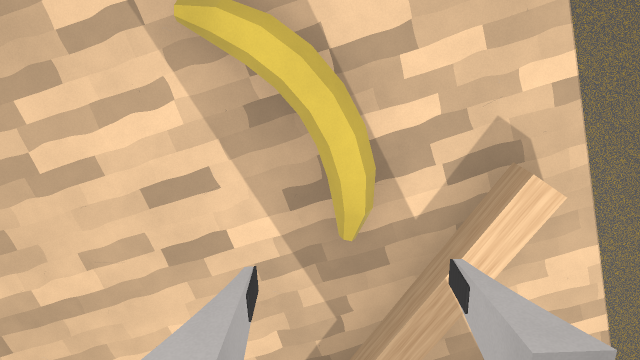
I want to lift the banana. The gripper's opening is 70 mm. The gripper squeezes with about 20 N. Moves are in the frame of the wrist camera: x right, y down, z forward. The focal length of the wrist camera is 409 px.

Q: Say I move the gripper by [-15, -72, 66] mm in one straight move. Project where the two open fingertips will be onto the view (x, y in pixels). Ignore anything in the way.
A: [248, 111] and [380, 106]

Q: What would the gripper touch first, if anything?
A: Nothing

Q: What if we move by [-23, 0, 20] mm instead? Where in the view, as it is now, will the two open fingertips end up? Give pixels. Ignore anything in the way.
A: [209, 266] and [378, 260]

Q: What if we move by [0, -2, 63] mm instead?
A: [276, 244] and [410, 239]

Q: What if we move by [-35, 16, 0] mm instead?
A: [161, 322] and [351, 315]

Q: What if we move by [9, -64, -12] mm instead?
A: [279, 97] and [487, 89]

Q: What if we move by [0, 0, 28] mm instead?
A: [267, 262] and [428, 256]

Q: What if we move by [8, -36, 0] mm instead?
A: [279, 180] and [470, 173]

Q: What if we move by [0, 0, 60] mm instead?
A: [275, 250] and [411, 244]

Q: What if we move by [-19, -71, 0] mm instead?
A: [207, 83] and [398, 76]
